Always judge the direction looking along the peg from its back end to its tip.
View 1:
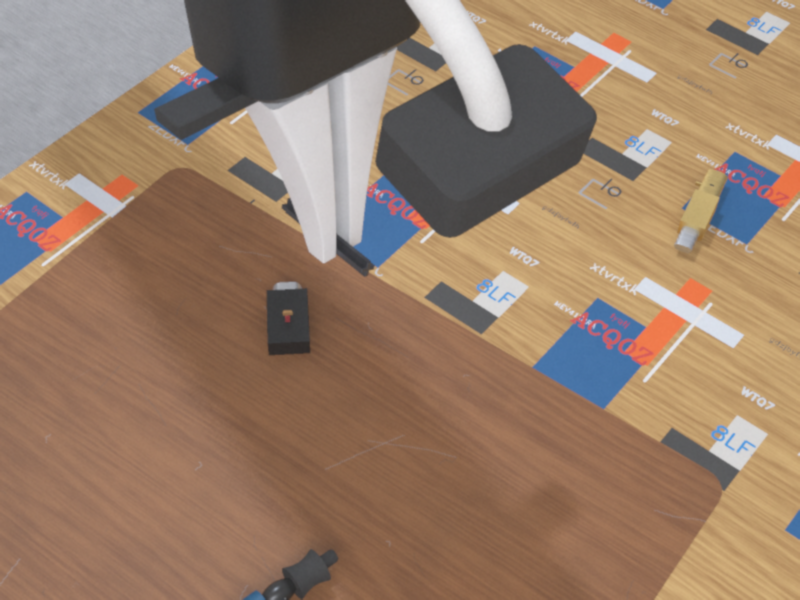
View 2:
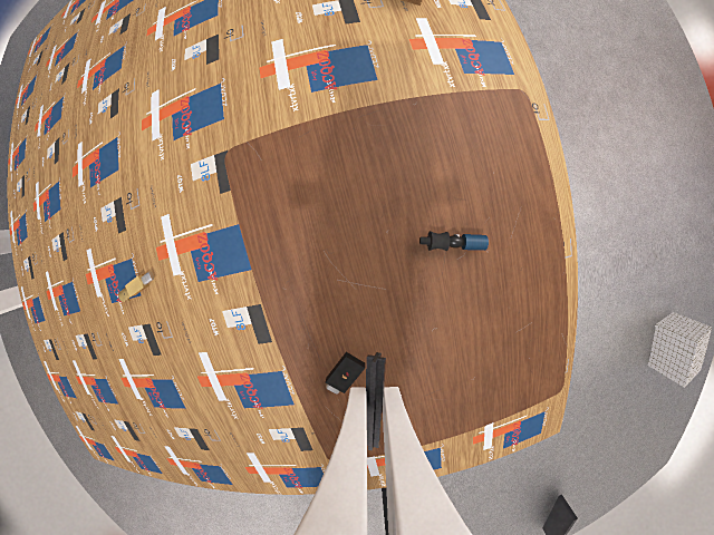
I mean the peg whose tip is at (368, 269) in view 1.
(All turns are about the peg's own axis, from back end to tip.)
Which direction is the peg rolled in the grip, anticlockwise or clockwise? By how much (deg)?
anticlockwise, 19°
